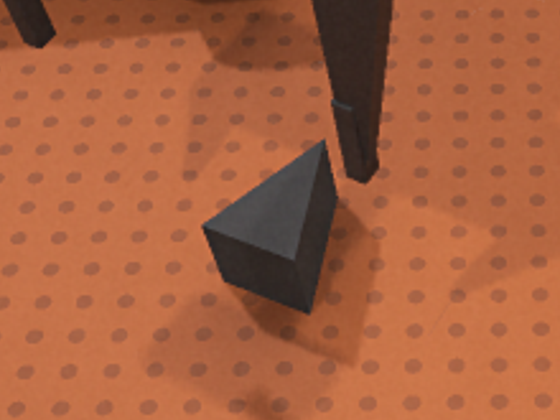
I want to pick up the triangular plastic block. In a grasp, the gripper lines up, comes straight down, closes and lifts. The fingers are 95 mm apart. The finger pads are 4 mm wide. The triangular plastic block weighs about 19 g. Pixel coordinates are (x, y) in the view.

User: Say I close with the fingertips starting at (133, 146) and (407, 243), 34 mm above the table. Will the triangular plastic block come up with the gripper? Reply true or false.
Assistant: false
